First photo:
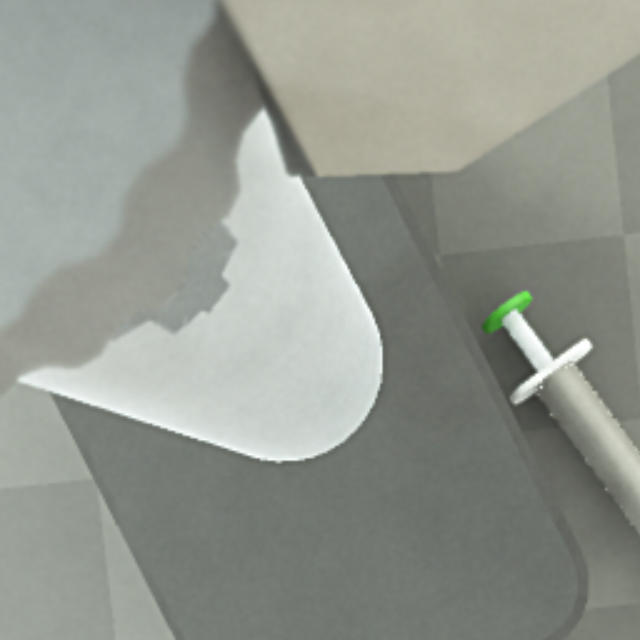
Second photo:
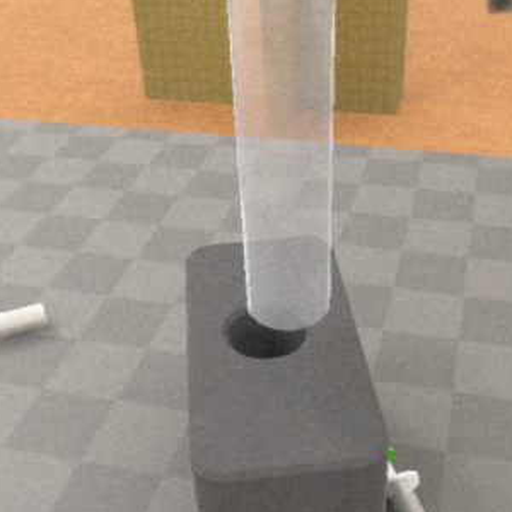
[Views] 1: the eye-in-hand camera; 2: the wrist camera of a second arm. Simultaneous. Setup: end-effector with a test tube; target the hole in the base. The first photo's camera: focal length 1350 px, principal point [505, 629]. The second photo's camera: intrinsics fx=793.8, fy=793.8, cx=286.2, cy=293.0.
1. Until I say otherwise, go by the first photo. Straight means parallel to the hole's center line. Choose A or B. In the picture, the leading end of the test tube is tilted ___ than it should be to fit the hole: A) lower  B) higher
B
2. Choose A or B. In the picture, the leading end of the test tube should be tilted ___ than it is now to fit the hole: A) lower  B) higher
A
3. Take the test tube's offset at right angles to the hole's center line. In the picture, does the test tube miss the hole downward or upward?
It misses downward in the picture.
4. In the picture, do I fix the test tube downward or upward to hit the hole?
Fix it upward in the picture.
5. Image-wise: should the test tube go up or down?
Up
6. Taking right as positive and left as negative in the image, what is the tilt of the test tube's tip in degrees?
-2°
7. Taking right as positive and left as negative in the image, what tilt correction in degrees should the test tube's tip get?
2°
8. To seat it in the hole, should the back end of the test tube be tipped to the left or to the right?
left
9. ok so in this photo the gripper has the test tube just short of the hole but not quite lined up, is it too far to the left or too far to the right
too far to the right
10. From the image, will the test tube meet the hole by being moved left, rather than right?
Yes
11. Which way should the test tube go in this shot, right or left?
It should go left.
